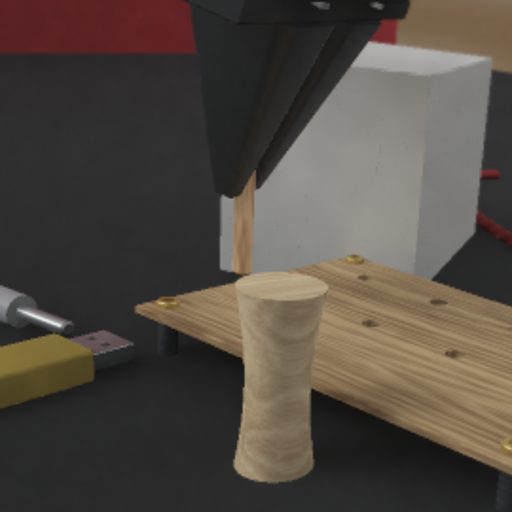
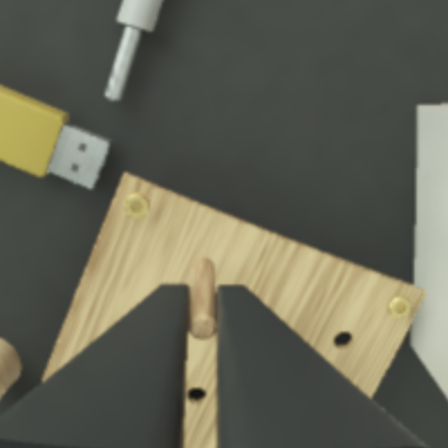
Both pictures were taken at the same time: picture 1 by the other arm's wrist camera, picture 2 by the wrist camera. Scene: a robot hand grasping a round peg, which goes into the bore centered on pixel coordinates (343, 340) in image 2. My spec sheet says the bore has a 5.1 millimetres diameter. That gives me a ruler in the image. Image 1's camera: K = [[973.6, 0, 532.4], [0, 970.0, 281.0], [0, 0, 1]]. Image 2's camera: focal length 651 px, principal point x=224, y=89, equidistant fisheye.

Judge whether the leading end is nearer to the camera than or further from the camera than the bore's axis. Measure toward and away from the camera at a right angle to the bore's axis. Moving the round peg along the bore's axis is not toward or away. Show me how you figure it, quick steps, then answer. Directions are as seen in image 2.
Image 2: leading end at x=203, y=266, bore at x=343, y=340
Image 1: leading end at x=242, y=272, bore at x=365, y=277
Let g be the gap along the axis, d the offset away from image 2's camera, and s the offset to the right in image 2
s ≈ -26.5 mm
In image 2 it looks -27.3 mm out along the axis: 0.47 g + 0.87 d + 0.15 s = -27.3
In image 1 it looks -0.8 mm out along the axis: 0.95 g - 0.02 d + 0.3 s = -0.8
Solving: g = 6.9 mm, d = -30.5 mm
Answer: nearer
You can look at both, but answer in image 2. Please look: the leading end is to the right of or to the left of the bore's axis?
left
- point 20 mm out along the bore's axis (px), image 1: x=370, y=212
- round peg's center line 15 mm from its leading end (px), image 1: x=243, y=217
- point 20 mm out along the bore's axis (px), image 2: x=361, y=378
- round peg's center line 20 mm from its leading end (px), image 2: x=202, y=299
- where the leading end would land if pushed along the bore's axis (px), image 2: x=203, y=256
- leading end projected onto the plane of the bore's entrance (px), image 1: x=241, y=297
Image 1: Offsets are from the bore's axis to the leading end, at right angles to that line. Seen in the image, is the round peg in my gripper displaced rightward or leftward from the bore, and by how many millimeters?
Leftward, 33.5 mm
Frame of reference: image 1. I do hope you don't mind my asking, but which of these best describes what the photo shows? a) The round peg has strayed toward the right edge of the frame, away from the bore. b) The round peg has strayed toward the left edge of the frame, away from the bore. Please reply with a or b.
b
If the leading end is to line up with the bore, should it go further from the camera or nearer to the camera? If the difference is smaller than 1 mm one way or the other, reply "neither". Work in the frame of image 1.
further
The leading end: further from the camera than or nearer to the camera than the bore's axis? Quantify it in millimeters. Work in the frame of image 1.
22.6 mm nearer
